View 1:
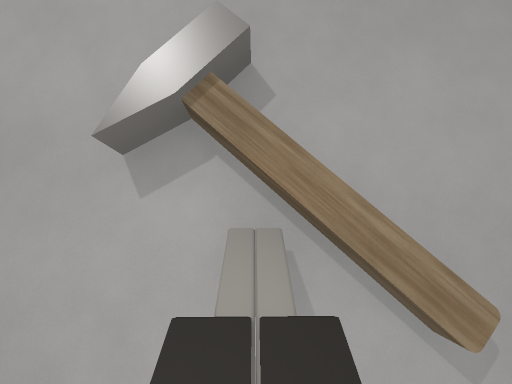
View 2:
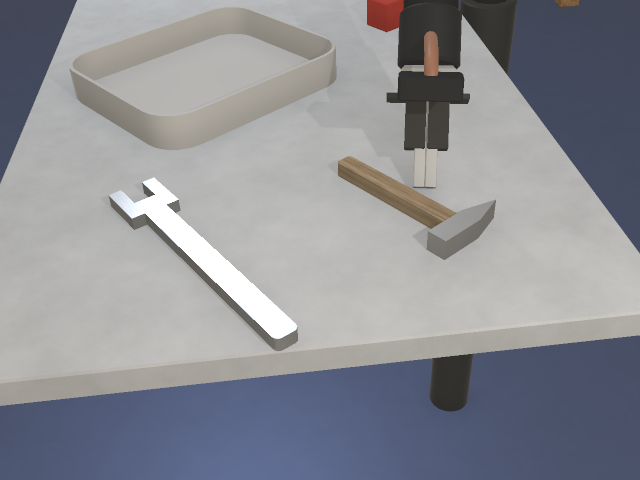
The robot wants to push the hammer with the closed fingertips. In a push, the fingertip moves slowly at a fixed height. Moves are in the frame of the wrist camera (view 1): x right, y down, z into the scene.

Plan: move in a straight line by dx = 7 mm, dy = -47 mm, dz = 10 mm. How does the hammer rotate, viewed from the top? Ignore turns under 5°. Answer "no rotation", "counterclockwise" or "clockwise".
counterclockwise
